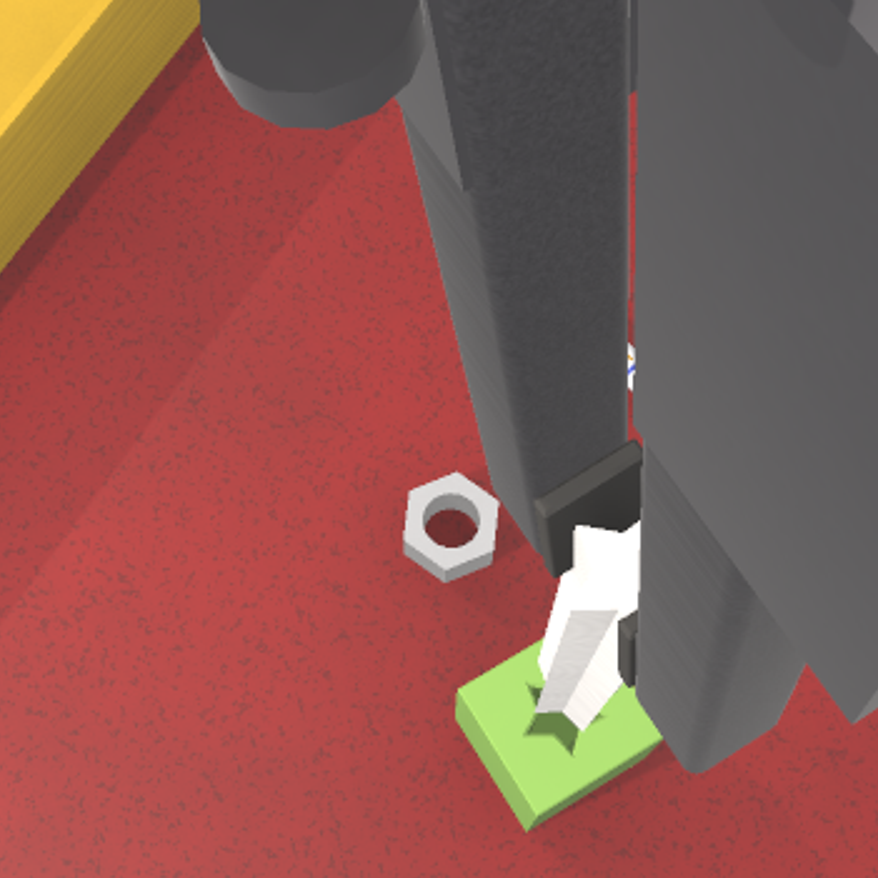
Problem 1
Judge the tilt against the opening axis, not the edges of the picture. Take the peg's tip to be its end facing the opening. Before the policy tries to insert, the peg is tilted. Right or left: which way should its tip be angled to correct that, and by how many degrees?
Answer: Left, 2 degrees
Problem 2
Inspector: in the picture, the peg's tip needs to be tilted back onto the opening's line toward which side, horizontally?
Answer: Left
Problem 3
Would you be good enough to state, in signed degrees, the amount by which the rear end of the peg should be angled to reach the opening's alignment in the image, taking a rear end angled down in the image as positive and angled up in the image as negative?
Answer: -4°
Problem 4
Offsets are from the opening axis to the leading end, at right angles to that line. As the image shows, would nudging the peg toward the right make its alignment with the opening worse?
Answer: No
